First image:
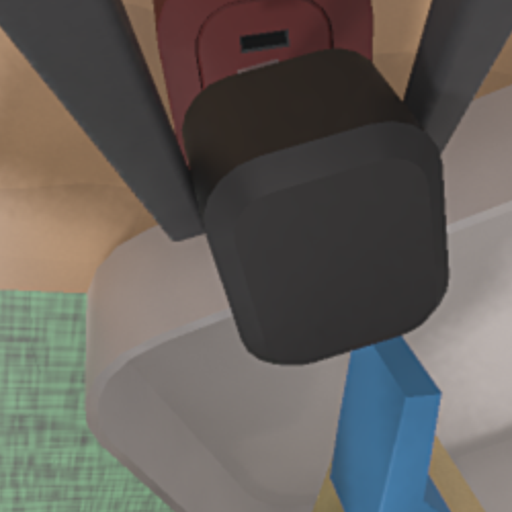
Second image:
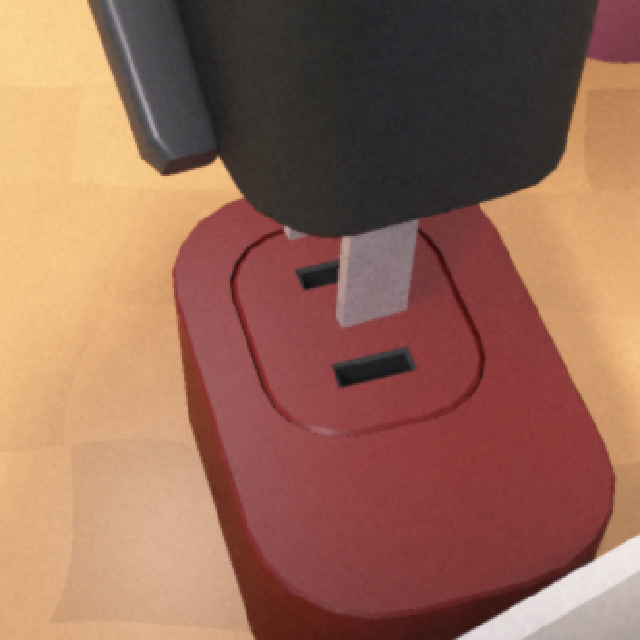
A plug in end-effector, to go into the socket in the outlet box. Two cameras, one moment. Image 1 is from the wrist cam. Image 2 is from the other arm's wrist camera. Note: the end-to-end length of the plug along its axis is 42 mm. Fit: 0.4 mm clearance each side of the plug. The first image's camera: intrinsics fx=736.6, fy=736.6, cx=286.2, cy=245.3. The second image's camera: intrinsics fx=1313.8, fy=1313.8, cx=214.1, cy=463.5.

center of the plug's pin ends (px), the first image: (266, 104)
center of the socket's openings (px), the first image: (267, 76)
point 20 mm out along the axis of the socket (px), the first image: (290, 148)
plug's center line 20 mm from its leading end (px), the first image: (297, 171)
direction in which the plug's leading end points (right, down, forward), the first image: [-0.23, -0.60, 0.77]
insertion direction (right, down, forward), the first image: [-0.18, -0.68, 0.71]
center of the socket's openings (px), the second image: (354, 318)
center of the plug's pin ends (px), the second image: (343, 272)
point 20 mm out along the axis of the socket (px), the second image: (363, 169)
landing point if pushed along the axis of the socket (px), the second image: (340, 323)
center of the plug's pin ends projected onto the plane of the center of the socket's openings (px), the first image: (259, 79)
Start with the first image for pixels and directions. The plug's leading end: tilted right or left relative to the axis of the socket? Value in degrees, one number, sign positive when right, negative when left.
-4
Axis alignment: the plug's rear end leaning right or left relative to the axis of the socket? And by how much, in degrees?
4° right
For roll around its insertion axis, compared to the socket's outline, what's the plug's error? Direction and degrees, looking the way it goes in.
Counterclockwise 6°
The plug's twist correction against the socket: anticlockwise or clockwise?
The twist correction is clockwise.
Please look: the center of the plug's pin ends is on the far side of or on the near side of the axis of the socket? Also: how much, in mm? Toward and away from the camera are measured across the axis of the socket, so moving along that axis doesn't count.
0.0 mm
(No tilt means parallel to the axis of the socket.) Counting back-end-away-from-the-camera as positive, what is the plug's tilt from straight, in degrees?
-5 degrees
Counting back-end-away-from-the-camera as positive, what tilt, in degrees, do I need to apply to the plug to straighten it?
5 degrees
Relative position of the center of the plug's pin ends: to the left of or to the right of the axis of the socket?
left
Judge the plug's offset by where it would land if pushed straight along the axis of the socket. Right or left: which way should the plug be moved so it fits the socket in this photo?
right
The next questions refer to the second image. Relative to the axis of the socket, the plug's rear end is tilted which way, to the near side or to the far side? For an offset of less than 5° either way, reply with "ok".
far side
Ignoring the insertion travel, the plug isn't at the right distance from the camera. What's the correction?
Move it farther from the camera.
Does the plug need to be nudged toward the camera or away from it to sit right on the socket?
Away from it
